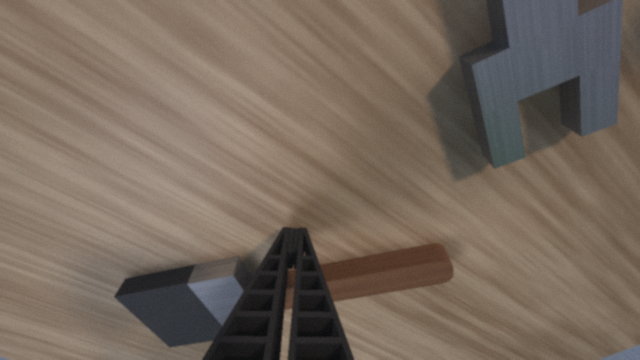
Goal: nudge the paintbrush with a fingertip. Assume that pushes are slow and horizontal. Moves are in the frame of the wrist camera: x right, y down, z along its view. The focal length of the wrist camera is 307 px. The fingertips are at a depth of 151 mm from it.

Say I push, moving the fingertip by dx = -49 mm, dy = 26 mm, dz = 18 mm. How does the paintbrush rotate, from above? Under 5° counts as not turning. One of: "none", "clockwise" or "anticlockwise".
anticlockwise
